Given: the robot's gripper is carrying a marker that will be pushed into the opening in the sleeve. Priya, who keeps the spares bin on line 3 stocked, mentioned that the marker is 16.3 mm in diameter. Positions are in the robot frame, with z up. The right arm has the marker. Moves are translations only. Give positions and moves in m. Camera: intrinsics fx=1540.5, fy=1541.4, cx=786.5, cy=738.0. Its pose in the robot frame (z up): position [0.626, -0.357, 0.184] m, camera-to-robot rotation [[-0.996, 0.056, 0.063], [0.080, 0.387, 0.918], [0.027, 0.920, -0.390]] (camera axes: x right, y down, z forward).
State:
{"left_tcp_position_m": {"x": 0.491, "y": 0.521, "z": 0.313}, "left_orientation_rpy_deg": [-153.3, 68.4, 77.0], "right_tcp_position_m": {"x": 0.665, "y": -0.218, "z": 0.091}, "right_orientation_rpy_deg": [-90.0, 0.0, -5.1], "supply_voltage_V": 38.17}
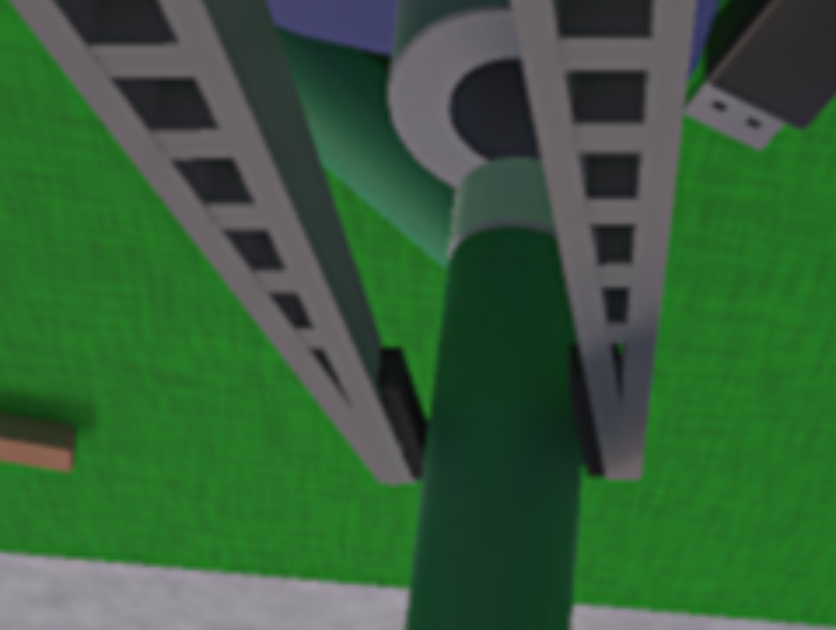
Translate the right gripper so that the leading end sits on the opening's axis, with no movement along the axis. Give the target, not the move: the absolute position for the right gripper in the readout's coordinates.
{"x": 0.665, "y": -0.221, "z": 0.091}
